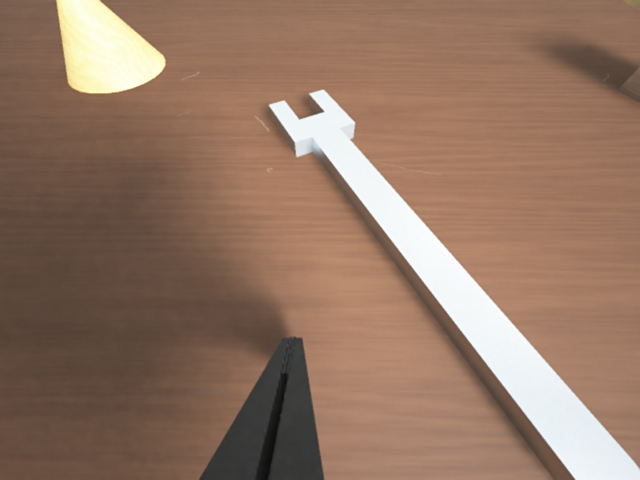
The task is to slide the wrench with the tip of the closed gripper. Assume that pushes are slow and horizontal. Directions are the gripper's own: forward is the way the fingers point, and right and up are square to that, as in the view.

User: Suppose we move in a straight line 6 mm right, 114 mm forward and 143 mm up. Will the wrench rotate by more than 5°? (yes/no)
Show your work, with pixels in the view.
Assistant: The push goes from (293, 353) to (312, 88).
In the view, it goes mostly up.
The center of mass is at (378, 205).
The push's line passes left of the center of mass.
Pushing up, left of the center of mass, turns it clockwise.
Answer: yes

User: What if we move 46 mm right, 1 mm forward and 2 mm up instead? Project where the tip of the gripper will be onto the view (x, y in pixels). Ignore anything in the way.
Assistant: (414, 345)
